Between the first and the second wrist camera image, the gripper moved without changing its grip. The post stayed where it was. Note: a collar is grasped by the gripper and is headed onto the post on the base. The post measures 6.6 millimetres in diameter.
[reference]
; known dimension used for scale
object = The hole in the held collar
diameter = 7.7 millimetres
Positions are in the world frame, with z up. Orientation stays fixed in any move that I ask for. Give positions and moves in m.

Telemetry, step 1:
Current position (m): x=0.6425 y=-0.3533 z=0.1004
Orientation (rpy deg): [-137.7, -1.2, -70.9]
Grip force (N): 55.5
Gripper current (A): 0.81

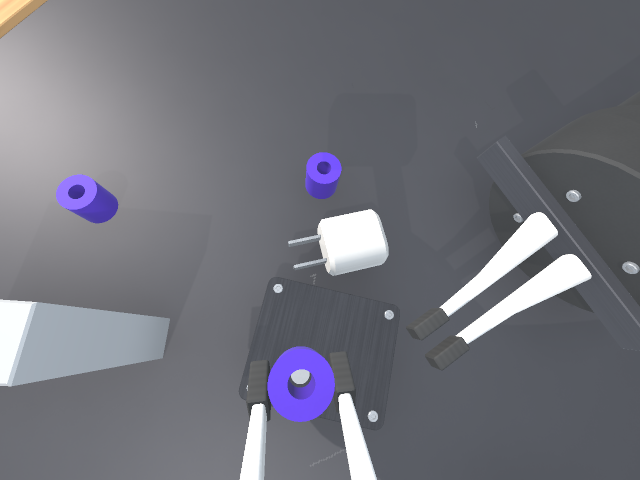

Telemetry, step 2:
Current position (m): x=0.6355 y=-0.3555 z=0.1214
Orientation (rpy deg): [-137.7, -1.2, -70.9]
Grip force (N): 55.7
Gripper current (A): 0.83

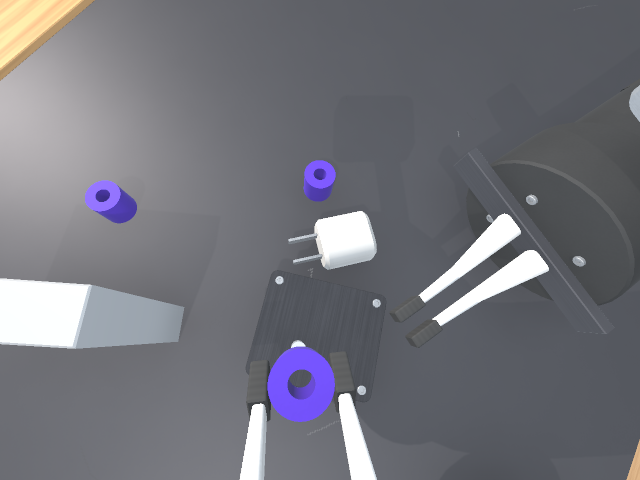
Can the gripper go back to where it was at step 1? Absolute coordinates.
x=0.6425 y=-0.3533 z=0.1004
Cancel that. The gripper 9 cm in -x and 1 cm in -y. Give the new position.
x=0.5455 y=-0.3655 z=0.1214
